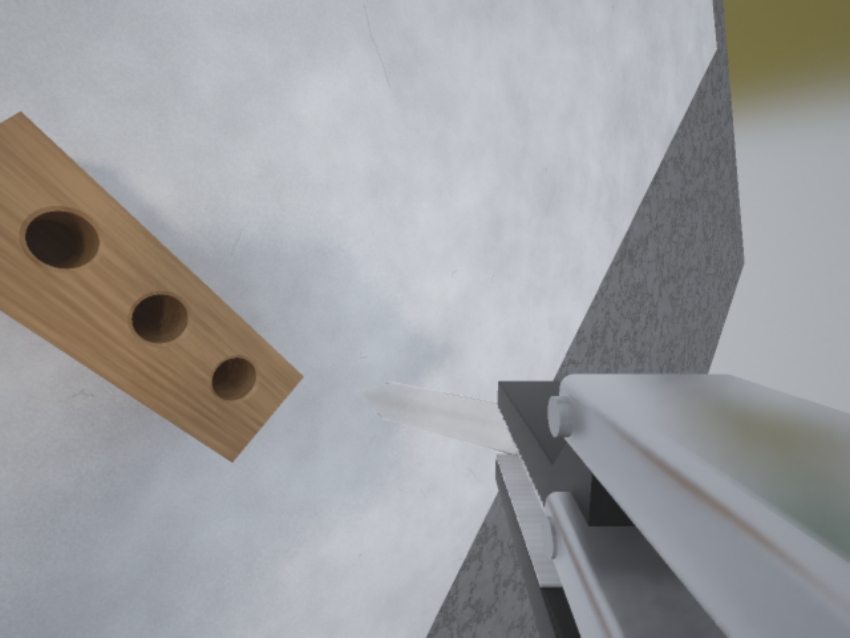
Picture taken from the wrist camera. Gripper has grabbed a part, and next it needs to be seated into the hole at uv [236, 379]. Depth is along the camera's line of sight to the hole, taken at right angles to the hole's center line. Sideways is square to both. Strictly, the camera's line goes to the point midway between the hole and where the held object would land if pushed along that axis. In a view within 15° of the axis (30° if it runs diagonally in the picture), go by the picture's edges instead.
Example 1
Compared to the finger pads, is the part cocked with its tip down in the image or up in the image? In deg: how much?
down, 2°
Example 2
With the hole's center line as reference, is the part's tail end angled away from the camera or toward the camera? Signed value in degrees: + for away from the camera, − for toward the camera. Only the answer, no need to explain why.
5
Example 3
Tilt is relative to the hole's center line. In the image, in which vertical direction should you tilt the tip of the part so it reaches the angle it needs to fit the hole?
Up
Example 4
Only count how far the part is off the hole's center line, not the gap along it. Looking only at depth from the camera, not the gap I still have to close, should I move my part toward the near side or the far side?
Toward the near side.
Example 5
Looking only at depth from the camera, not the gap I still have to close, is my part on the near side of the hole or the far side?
It's on the far side.
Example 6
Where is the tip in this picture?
(365,394)
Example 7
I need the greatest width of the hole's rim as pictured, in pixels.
47 px
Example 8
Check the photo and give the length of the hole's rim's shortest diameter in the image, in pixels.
40 px
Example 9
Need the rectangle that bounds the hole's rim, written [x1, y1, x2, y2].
[213, 358, 257, 401]
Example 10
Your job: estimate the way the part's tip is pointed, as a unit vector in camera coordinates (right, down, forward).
[-0.79, -0.06, 0.61]
